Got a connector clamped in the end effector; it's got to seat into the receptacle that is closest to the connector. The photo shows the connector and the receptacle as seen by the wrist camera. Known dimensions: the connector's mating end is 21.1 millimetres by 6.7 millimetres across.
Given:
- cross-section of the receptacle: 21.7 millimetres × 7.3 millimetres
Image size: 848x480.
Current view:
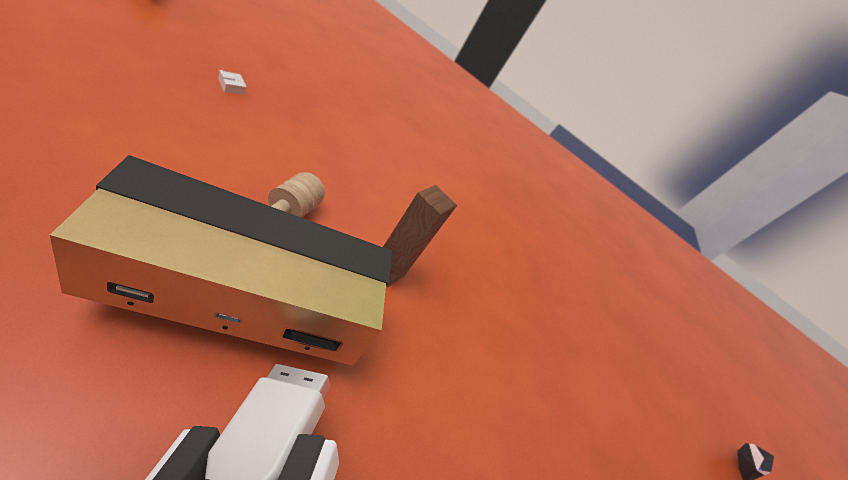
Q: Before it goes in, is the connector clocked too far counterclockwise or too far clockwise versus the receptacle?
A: counterclockwise
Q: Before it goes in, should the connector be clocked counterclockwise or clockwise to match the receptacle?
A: clockwise
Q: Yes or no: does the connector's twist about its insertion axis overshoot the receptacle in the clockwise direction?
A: No
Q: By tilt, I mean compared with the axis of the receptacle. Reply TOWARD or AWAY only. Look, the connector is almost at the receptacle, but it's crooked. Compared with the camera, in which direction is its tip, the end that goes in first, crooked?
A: AWAY
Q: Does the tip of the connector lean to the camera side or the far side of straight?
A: It leans to the far side, by 3°.
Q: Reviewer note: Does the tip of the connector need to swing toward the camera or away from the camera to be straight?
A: The tip needs to swing 3° toward the camera.
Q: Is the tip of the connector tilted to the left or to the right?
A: The tip is tilted to the right.
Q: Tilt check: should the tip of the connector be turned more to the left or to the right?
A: left
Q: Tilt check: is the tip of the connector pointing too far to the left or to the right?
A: right
